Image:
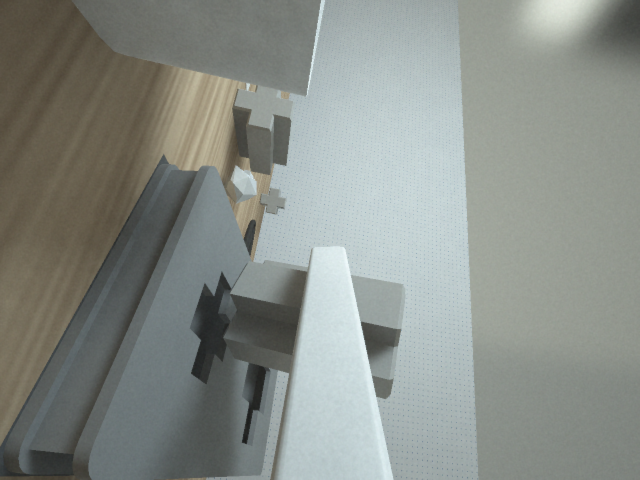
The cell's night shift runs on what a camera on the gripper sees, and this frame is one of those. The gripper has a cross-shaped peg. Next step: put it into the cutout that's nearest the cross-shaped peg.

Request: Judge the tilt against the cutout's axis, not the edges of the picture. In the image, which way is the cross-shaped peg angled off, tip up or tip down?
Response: Tip up

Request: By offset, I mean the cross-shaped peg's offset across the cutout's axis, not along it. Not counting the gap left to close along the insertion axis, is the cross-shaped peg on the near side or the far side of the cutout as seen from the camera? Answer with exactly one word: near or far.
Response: far

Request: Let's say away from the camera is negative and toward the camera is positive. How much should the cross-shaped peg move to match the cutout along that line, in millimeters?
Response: +6.0 mm

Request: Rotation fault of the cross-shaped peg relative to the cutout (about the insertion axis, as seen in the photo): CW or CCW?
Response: CW

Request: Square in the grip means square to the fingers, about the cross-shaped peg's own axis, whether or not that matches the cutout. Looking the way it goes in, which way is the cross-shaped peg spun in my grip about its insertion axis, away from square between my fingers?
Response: Counterclockwise

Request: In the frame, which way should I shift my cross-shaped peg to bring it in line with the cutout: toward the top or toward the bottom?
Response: bottom

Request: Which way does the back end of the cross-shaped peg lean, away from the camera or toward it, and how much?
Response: Toward the camera, 8.9 degrees.

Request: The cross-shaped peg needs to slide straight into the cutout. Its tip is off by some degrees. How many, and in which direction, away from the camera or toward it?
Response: 8.9 degrees, away from the camera.

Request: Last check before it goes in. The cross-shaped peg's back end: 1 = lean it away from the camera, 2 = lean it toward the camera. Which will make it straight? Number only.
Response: 1
